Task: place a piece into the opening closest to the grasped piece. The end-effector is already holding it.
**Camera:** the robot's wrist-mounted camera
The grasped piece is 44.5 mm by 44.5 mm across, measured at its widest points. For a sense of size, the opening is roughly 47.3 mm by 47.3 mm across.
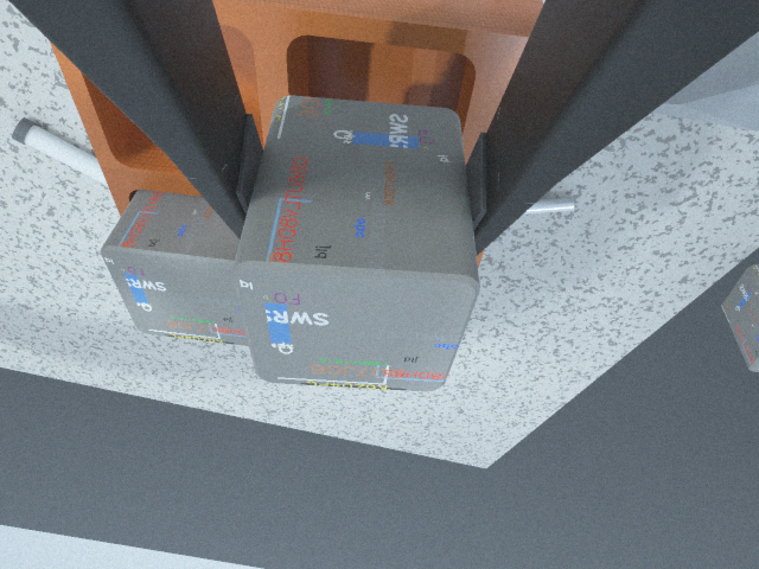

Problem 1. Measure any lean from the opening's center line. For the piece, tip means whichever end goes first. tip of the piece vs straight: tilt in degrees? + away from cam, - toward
-2.3°
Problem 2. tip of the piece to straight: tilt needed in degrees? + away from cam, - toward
+2.3°
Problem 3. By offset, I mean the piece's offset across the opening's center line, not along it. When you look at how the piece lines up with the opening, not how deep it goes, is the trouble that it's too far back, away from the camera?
Yes
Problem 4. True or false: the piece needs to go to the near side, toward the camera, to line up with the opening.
True
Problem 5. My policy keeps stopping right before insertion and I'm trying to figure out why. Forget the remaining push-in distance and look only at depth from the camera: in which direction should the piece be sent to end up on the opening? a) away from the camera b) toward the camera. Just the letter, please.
b
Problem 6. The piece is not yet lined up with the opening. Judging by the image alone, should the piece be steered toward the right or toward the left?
Toward the right
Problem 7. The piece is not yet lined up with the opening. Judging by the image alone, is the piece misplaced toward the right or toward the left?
Toward the left
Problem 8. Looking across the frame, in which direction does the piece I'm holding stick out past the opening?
To the left.
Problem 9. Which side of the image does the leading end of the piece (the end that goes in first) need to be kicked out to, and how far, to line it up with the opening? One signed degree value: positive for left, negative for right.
-4.3°
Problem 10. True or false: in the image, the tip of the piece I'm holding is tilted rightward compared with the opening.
False
